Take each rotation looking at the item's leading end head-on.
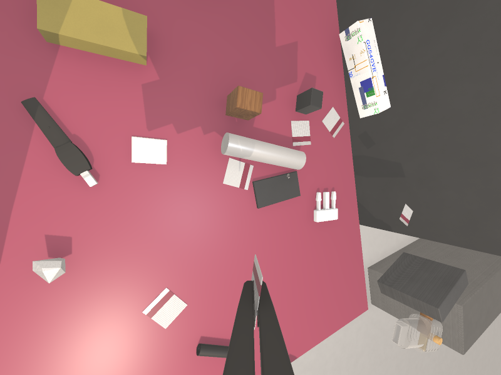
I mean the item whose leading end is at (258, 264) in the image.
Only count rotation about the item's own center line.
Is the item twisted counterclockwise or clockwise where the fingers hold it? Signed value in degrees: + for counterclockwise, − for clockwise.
6

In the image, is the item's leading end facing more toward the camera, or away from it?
toward
